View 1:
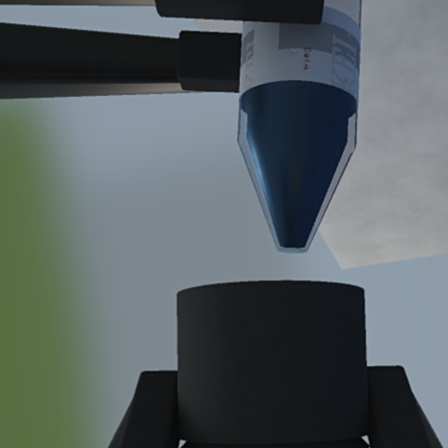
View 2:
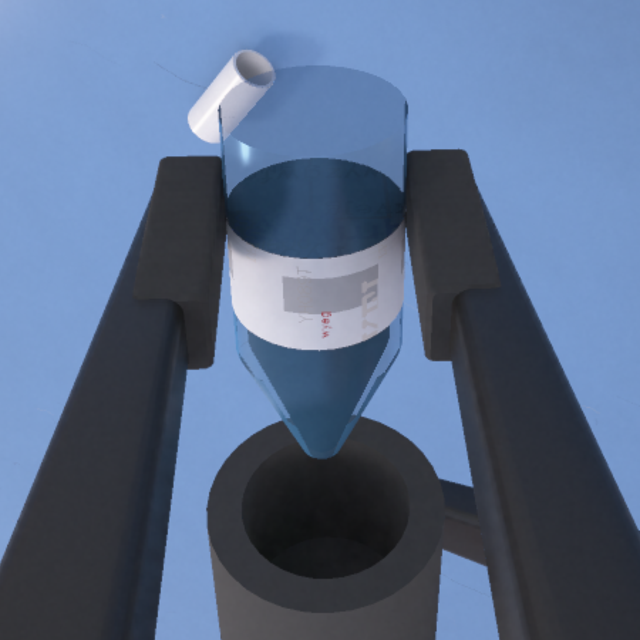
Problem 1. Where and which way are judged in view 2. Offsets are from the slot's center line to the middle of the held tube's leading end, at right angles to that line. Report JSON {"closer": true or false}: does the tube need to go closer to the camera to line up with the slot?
{"closer": true}

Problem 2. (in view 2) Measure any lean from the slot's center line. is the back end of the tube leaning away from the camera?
yes

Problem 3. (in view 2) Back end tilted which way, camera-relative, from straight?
Away from the camera.
